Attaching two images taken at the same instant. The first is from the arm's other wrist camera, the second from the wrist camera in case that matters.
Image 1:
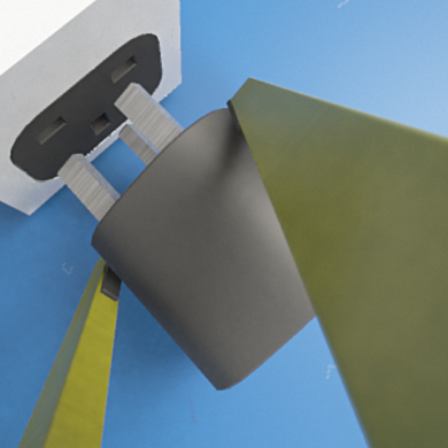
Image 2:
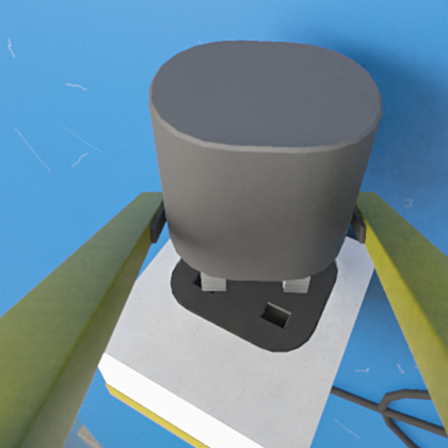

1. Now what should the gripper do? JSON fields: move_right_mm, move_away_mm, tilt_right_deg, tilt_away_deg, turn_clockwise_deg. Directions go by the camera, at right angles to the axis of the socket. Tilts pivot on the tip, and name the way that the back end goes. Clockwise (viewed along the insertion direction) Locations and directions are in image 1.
{"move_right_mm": -1.0, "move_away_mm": -1.2, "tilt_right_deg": 0, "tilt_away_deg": 0, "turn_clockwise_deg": 27}
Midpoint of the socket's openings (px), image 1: [95, 113]
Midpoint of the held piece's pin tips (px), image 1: [115, 128]
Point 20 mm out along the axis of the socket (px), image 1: [149, 169]
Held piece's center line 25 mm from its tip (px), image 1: [184, 200]
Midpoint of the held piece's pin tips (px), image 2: [254, 256]
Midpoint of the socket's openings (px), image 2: [255, 272]
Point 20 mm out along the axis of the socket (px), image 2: [258, 231]
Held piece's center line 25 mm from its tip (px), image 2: [258, 199]
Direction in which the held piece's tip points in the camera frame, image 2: [-0.04, 0.72, 0.69]
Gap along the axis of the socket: 5.9 mm
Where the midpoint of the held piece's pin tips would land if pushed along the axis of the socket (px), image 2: [254, 267]
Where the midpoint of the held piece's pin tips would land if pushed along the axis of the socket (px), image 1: [99, 112]
